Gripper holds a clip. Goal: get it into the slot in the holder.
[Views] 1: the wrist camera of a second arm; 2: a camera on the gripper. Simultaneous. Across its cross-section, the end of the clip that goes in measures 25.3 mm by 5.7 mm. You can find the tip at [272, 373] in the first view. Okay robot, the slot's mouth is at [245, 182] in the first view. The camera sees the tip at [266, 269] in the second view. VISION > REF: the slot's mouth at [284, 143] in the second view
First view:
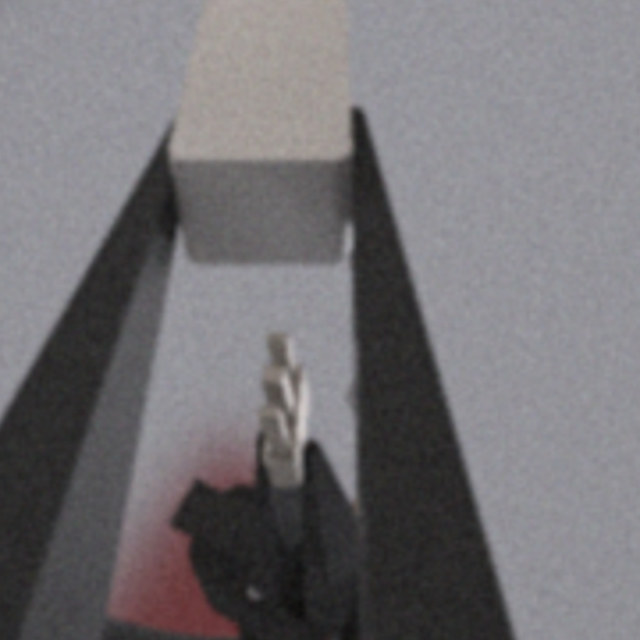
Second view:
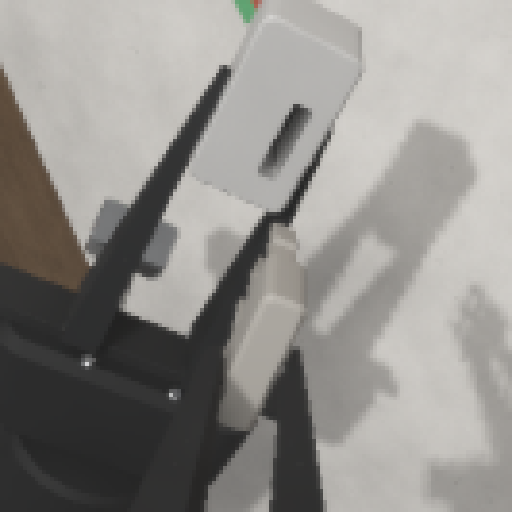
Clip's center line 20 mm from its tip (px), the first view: [281, 403]
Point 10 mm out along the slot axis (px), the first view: [248, 216]
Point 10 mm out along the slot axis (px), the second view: [282, 159]
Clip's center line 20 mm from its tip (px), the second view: [262, 307]
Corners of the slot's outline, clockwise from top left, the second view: [294, 102], [314, 111], [274, 181], [255, 172]
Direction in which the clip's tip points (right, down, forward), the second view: [-0.01, -0.45, 0.89]
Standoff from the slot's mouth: 70.9 mm
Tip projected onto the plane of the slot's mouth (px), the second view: [282, 128]
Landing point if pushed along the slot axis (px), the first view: [259, 170]
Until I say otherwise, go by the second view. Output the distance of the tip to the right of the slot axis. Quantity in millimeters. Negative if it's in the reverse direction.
-1.0
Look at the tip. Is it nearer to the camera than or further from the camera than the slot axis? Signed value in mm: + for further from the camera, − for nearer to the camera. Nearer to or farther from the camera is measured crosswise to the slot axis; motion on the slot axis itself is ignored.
-4.5
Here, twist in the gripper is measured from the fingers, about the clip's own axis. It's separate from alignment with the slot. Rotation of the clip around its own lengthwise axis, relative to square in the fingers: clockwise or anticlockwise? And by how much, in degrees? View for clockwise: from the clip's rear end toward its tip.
Clockwise, 23.2 degrees
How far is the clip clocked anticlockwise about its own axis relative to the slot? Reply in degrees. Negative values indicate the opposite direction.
3.9
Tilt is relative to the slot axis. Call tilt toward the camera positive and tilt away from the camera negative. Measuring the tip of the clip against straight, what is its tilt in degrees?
-12.3°
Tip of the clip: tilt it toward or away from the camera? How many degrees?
Toward, 12.3°
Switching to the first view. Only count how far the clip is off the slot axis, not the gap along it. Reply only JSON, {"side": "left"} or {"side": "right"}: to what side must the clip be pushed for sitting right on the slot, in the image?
{"side": "left"}
